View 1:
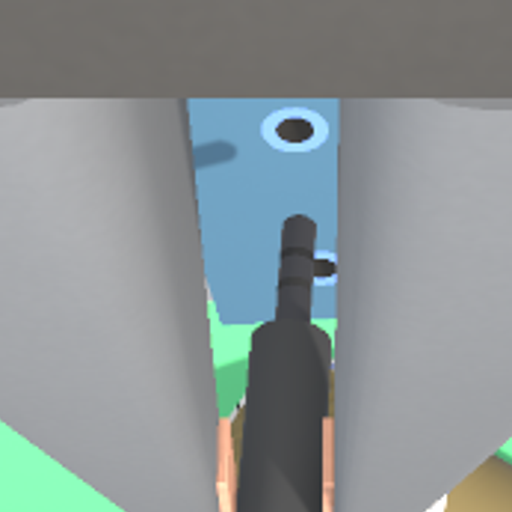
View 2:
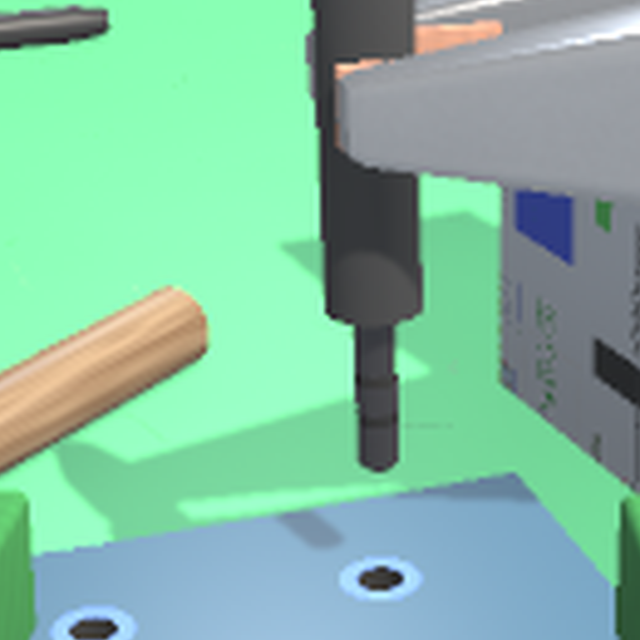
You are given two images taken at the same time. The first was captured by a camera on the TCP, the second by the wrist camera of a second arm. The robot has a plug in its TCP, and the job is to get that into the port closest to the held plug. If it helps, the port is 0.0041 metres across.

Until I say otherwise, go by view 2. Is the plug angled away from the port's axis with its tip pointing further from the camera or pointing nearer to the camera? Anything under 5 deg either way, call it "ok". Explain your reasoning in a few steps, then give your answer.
Tip at (379, 466)
30 mm back along its center line: (367, 116)
If it were straight, that would be at (371, 122)
The difference has a component of 6.2 px further from the camera
At about 3.84 px/mm, that's 6.2 / 3.84 = 1.6 mm
Its back end leans asin(1.6 / 30) = 3° that way, so its tip points nearer to the camera
So: ok
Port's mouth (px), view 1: (294, 130)
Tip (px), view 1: (299, 221)
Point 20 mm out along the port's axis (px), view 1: (293, 293)
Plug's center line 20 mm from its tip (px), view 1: (287, 395)
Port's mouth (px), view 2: (380, 579)
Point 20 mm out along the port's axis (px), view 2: (375, 371)
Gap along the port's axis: 11.5 mm
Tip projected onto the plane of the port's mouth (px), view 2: (381, 582)
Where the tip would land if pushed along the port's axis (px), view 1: (300, 130)
